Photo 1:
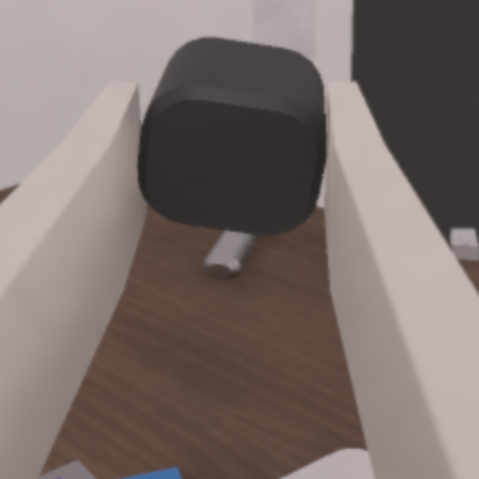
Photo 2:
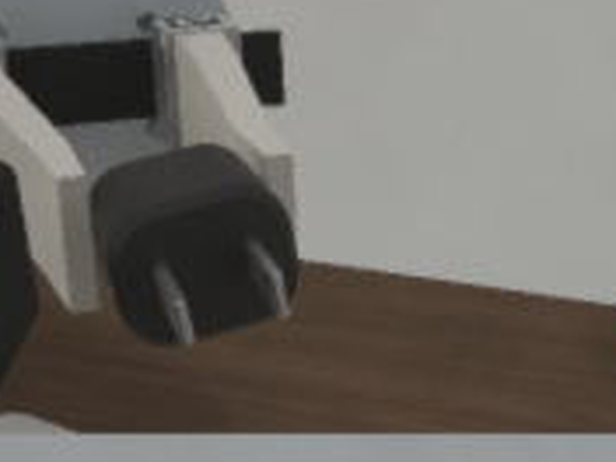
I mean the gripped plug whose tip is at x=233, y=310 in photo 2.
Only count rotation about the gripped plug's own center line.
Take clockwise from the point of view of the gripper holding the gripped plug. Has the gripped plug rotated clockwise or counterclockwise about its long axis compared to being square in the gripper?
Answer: clockwise
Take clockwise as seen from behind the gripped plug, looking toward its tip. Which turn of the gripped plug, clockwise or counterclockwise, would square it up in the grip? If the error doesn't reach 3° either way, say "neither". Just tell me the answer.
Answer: counterclockwise
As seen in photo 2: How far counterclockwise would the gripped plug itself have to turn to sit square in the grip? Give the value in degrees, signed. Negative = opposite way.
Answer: -9
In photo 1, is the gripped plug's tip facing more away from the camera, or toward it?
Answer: away
